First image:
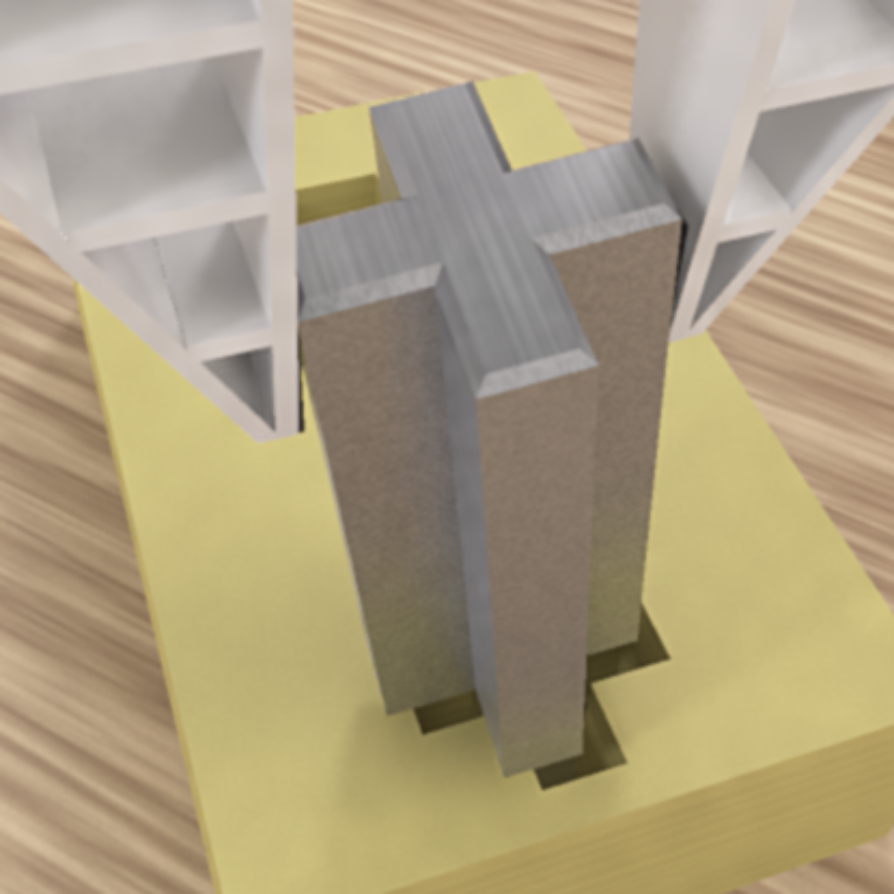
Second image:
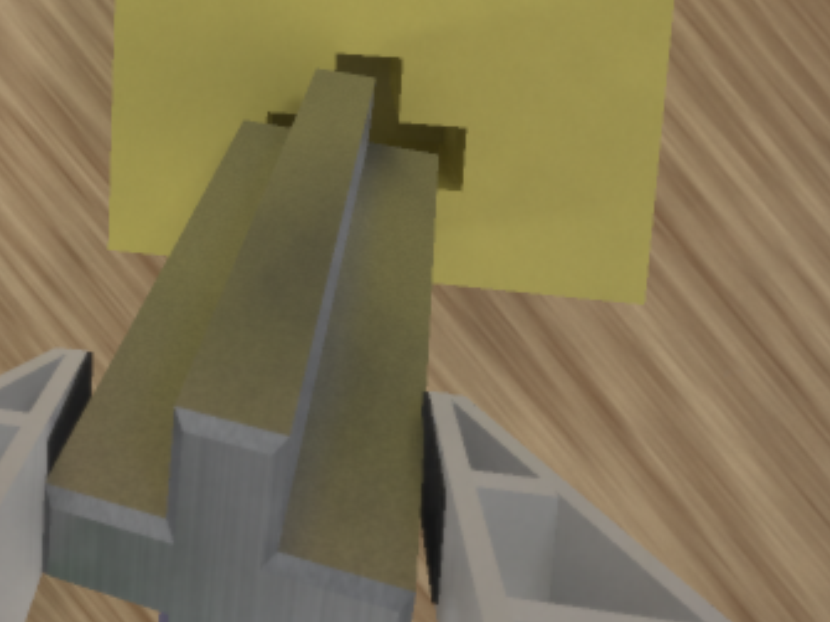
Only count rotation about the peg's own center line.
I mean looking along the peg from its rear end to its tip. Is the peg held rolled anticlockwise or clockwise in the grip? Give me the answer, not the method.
clockwise
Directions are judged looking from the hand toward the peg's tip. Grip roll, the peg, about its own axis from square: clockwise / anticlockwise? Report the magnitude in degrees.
3° clockwise
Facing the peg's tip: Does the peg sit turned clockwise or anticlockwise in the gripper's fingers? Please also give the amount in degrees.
3° anticlockwise
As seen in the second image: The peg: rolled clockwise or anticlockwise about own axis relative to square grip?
clockwise
